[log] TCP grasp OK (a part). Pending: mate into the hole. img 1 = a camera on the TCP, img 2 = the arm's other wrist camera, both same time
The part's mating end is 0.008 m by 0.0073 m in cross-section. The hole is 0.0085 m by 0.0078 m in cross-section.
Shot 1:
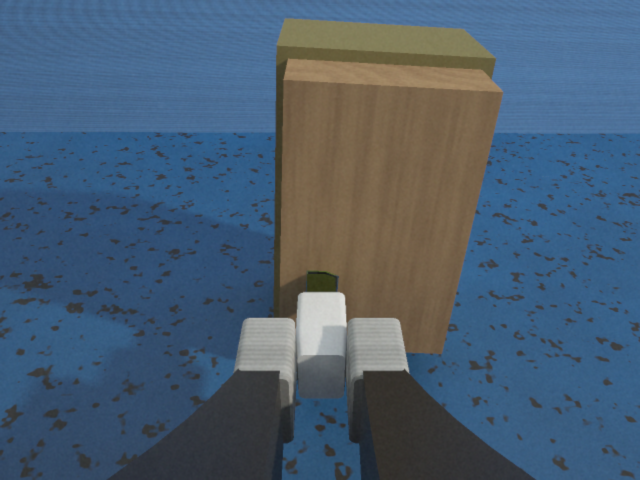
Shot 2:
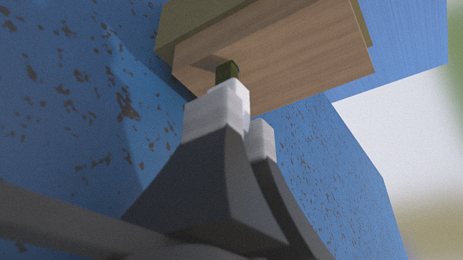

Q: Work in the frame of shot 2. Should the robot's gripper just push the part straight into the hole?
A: No. Turn the part 3° clockwise, as seen from its back end. Then guide it straight in.
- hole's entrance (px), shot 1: (322, 285)
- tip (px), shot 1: (321, 285)
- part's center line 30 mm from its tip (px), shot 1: (321, 367)
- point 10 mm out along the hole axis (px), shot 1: (322, 308)
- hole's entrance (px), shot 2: (228, 69)
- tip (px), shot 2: (228, 69)
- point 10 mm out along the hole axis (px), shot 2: (228, 86)
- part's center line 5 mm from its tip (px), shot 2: (228, 78)
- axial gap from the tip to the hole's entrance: 0.2 mm
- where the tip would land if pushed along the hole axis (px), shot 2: (228, 69)
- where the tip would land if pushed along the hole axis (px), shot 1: (321, 285)
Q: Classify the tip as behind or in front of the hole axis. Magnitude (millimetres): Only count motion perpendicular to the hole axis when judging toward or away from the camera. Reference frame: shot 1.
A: behind, 0.1 mm
